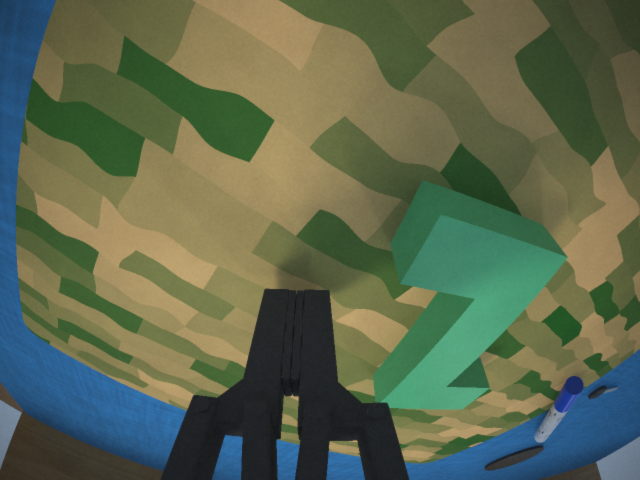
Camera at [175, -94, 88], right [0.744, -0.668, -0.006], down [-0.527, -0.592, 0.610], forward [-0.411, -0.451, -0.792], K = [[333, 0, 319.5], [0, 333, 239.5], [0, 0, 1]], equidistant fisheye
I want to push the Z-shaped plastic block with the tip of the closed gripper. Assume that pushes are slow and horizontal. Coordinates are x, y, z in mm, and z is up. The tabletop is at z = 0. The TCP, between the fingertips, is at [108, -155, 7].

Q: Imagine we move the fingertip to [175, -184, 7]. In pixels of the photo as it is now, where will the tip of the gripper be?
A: [494, 251]

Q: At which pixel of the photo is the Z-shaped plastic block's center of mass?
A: [453, 332]

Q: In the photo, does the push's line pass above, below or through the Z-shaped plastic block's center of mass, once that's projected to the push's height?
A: Above it

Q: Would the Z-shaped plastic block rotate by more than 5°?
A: Yes.

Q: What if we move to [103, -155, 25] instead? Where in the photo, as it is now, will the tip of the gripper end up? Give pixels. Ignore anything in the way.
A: [282, 348]
